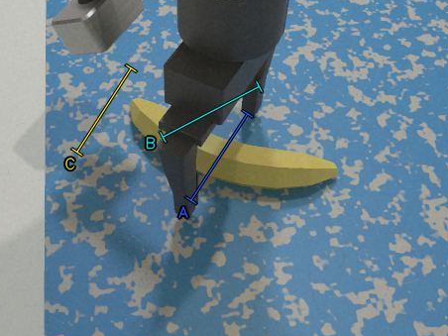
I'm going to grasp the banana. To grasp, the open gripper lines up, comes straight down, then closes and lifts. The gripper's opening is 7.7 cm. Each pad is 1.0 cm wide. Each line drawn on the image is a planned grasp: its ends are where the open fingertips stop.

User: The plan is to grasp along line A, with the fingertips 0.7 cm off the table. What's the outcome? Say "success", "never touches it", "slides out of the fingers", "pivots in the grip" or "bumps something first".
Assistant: success
